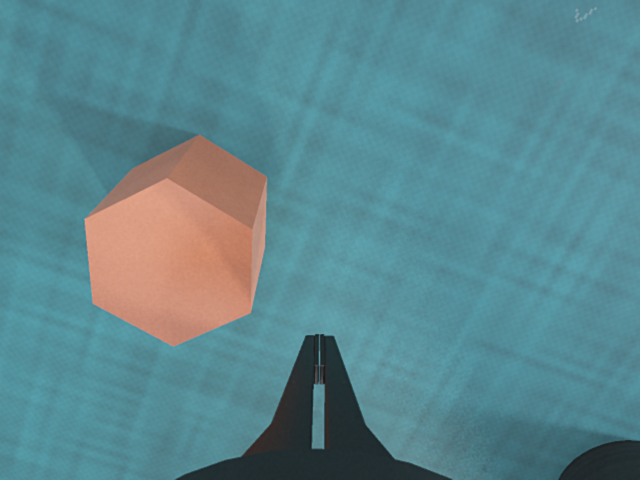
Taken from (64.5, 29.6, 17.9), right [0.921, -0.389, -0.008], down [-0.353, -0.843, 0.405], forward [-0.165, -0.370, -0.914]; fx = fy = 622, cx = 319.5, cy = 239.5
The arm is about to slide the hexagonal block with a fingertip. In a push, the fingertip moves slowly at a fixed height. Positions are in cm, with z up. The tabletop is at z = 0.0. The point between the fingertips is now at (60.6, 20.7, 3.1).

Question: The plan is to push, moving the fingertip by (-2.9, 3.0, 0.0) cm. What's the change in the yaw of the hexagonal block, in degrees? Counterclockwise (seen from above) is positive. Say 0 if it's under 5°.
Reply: -27
